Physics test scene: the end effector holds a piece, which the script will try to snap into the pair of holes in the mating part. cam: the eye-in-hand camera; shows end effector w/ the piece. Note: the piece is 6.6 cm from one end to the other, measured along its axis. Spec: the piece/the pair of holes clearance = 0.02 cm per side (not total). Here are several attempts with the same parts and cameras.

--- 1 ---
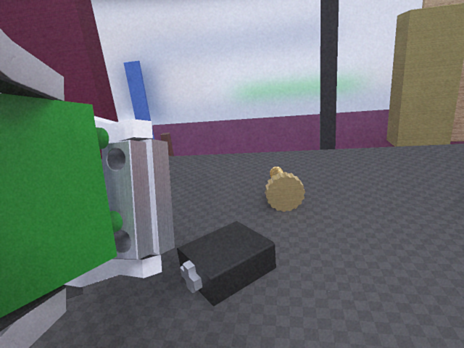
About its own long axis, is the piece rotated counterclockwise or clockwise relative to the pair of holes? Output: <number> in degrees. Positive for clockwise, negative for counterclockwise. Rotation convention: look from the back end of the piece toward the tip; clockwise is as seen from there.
-1
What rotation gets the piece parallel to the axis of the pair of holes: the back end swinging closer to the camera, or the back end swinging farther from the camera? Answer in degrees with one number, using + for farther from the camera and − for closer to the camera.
-3
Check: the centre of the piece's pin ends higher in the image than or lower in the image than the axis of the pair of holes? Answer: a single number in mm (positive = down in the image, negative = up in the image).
-8.5
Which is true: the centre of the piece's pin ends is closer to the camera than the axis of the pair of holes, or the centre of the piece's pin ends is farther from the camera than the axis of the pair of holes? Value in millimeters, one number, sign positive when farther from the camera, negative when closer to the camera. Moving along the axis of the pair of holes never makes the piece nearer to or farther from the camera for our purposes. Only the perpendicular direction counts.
2.0
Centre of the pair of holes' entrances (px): [118, 200]

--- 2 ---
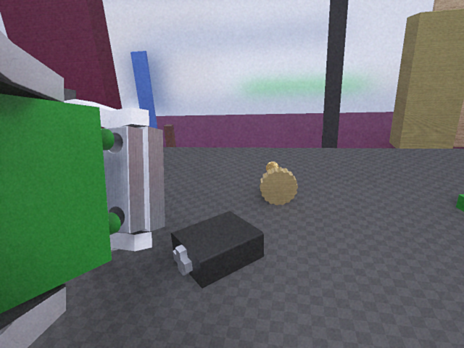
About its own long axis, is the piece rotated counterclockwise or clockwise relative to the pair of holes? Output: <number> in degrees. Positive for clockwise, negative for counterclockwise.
1
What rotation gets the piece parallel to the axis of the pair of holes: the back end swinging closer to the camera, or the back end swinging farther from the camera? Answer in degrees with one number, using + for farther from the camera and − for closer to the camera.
-4
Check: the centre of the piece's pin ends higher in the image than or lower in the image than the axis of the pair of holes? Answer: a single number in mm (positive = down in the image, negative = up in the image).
0.6
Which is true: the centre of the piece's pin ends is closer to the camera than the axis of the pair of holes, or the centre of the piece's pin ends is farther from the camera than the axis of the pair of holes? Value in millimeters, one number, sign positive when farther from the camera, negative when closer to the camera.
-8.8
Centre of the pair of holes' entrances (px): [115, 180]

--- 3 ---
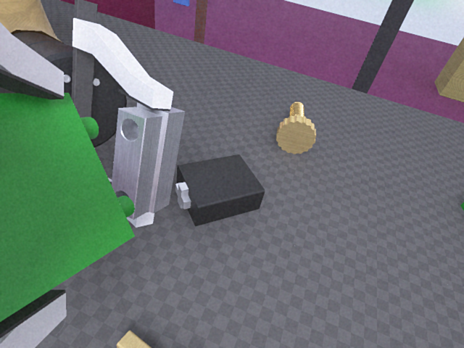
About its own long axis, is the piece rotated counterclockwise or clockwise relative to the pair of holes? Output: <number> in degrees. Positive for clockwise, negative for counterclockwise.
-39
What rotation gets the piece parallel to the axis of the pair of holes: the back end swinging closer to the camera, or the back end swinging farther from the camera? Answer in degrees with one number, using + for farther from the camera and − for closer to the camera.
0
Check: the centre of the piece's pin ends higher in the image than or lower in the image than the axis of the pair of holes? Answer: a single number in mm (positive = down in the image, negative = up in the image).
-1.9
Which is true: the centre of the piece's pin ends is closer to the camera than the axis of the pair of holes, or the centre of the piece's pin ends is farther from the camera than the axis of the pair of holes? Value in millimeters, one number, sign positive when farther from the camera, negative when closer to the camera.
-2.9
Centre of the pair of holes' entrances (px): [125, 166]

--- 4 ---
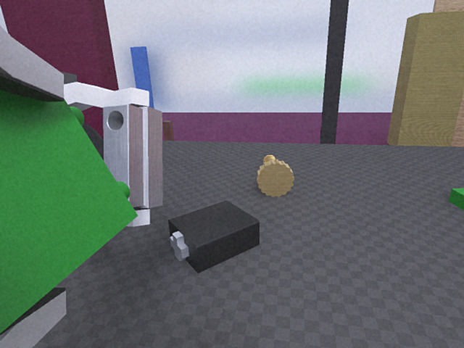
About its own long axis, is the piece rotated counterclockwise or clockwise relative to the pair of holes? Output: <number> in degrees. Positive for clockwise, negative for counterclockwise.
-24
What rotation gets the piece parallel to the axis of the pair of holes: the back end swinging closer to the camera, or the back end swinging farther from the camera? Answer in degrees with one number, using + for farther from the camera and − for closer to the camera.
8
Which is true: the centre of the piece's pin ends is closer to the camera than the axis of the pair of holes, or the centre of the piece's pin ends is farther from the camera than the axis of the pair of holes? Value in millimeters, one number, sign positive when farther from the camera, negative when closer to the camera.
-7.2
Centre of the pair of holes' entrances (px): [115, 156]

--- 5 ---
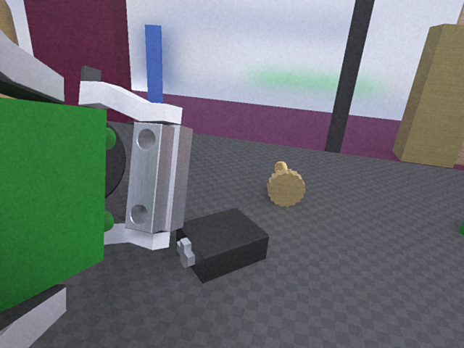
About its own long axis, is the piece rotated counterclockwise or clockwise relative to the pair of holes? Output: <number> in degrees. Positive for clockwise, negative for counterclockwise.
1
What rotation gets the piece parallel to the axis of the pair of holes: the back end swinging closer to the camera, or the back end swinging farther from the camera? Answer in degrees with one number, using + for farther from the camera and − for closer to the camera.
-1
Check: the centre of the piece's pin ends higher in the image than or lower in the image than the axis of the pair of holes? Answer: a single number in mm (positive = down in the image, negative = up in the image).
0.7
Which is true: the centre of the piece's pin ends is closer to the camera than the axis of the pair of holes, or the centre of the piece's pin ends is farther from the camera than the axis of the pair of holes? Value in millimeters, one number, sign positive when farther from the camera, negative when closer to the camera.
6.3
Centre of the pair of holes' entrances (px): [142, 177]

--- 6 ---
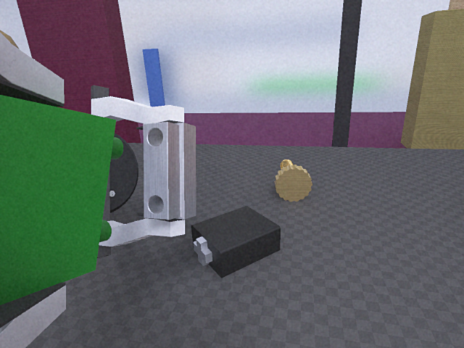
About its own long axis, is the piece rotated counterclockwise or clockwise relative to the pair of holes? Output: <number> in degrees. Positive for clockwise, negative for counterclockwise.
11
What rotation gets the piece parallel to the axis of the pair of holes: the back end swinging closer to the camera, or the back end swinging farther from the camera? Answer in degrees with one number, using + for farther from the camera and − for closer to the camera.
-2
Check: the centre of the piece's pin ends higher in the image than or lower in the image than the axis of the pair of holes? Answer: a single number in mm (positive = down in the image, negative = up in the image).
7.4
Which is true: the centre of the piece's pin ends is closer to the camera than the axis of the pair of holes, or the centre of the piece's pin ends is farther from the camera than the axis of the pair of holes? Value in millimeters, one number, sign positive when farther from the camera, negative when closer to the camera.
0.4
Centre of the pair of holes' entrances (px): [155, 171]

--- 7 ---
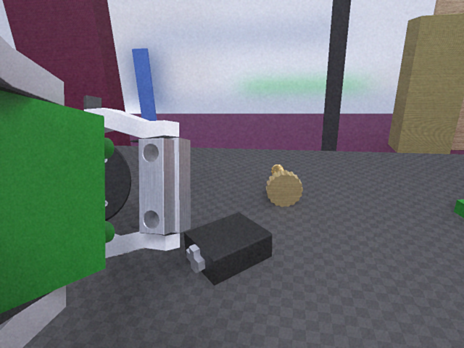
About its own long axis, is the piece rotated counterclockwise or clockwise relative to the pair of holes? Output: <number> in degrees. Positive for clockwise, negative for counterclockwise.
0
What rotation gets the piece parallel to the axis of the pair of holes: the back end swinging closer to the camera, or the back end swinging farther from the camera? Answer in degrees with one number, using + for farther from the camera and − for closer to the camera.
0
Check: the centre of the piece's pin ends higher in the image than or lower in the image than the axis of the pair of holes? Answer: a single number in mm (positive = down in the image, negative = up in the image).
0.0
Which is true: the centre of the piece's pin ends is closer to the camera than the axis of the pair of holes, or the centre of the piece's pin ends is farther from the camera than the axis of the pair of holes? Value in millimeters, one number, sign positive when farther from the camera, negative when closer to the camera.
0.0
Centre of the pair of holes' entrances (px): [150, 186]

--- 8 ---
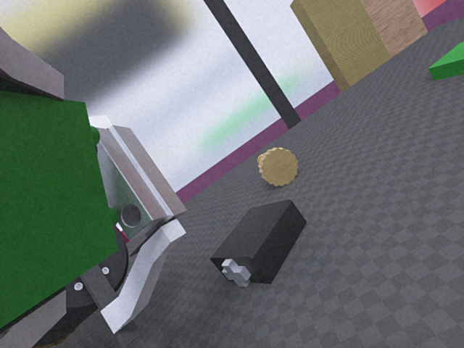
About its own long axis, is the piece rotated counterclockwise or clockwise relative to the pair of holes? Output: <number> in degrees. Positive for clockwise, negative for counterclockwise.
29
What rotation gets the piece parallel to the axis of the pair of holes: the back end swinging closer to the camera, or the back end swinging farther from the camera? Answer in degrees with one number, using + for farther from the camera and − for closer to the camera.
4
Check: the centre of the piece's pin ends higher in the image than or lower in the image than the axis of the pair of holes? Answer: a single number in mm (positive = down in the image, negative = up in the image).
-2.4
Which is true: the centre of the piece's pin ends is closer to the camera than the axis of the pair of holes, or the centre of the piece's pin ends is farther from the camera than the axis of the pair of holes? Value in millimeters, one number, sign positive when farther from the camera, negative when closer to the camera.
1.5
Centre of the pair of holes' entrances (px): [109, 182]
